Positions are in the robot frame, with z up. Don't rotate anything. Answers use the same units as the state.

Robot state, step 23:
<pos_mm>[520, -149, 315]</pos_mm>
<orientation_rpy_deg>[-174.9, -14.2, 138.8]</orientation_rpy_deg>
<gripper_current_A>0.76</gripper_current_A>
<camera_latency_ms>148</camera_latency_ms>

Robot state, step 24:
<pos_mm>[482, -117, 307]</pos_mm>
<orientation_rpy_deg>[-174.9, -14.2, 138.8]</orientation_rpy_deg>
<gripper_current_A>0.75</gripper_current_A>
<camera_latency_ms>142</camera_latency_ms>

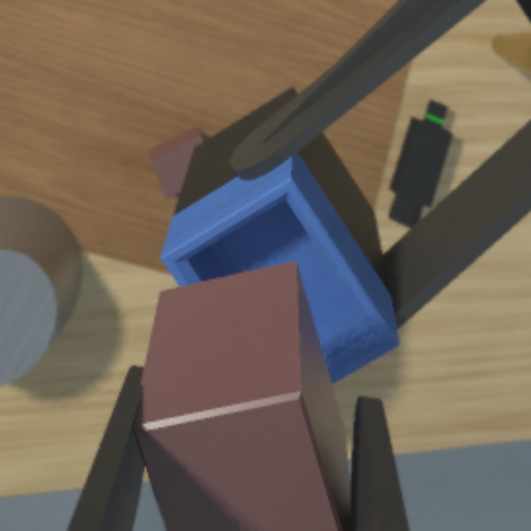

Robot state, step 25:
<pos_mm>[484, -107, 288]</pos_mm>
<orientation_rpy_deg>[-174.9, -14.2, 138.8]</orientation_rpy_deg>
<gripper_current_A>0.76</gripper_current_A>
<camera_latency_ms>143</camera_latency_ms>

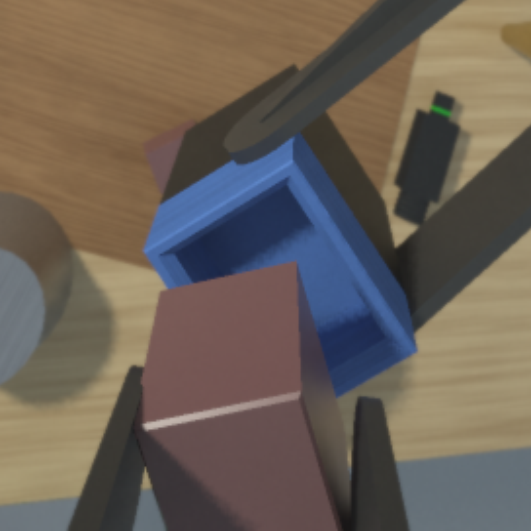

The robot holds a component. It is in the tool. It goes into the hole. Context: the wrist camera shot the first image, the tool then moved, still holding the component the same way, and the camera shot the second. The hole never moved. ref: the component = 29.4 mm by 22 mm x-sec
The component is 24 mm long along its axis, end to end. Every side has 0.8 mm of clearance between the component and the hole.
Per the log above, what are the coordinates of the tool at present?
[484, -107, 288]
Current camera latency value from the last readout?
143 ms
